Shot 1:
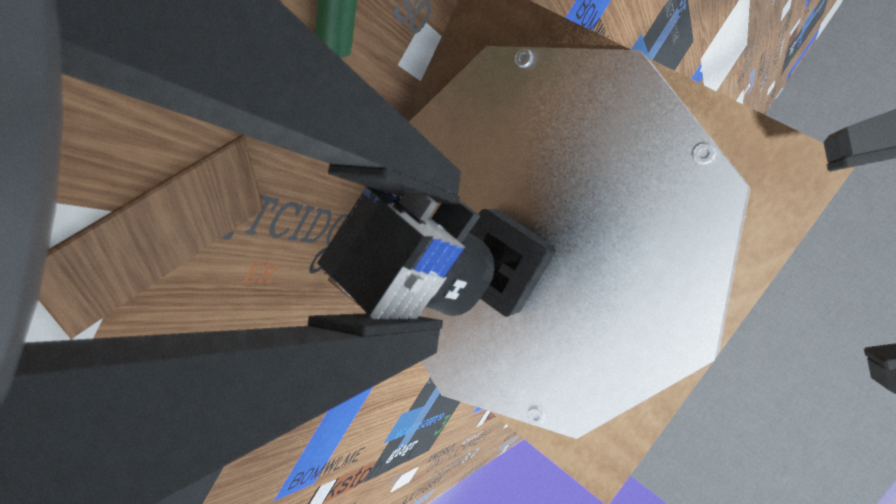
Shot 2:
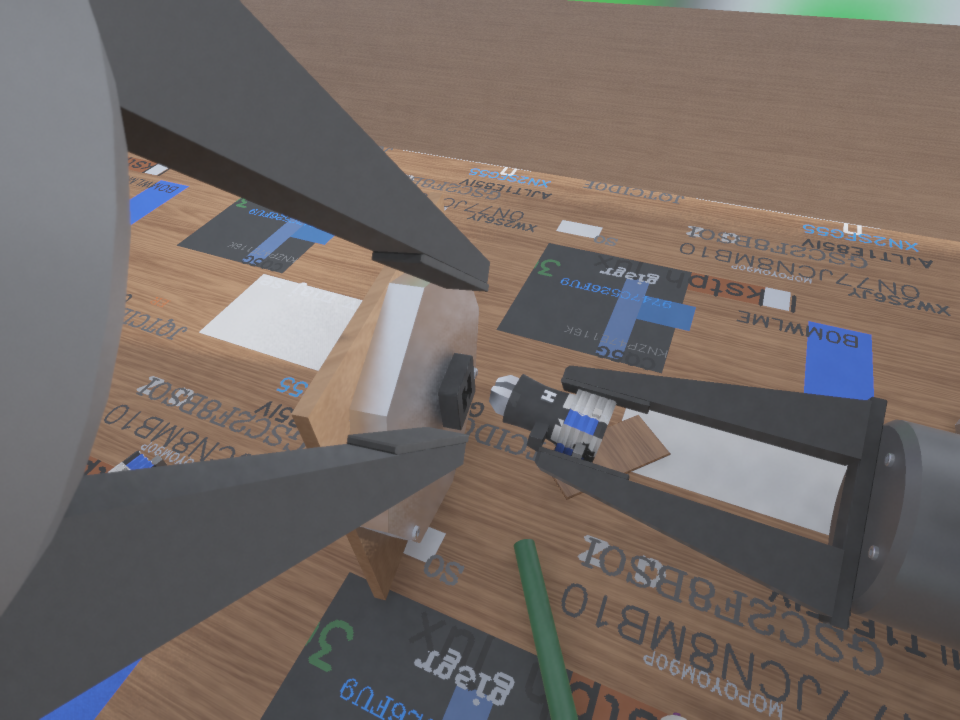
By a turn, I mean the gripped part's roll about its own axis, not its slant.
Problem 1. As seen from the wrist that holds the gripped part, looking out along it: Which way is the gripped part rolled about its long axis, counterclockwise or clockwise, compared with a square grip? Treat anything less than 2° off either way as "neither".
clockwise
